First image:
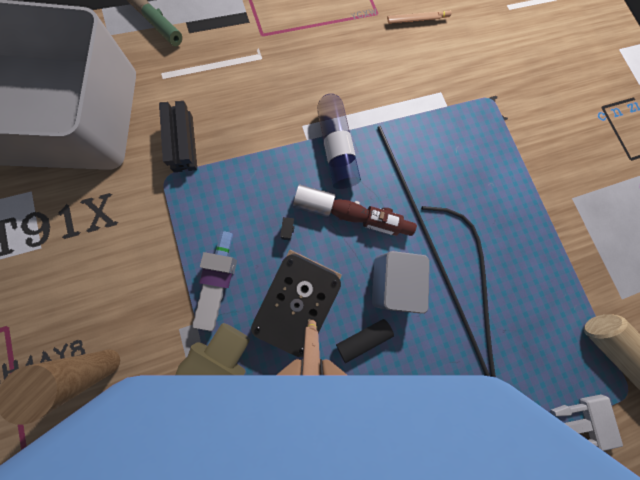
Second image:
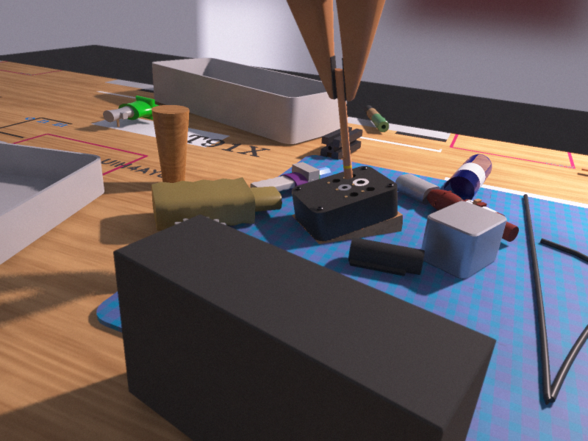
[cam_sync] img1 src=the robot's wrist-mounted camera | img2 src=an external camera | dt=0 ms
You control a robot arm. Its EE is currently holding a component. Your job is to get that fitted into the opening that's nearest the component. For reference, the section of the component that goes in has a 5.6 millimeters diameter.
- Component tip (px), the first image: (311, 324)
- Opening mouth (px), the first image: (313, 313)
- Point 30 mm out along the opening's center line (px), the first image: (313, 326)
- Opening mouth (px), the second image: (353, 194)
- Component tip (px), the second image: (348, 177)
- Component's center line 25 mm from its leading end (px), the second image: (345, 142)
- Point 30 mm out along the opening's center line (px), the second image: (350, 153)
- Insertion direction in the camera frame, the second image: [0.13, 0.85, 0.51]
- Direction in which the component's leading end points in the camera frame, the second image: [0.14, 0.84, 0.52]
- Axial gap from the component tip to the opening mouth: 14.3 mm
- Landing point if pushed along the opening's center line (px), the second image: (349, 196)
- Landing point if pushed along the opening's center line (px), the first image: (311, 317)
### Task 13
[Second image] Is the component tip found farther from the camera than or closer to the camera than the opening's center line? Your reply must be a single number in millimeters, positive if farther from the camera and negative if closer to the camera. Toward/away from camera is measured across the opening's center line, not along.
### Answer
-2.3
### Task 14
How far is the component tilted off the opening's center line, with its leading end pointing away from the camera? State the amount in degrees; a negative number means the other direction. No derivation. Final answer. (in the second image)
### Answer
0.8
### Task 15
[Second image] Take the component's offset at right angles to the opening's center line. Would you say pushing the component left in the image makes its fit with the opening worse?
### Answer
Yes
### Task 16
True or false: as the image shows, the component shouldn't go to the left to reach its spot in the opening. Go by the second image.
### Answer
True
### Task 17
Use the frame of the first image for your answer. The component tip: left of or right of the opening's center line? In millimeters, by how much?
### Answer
0.8 mm left
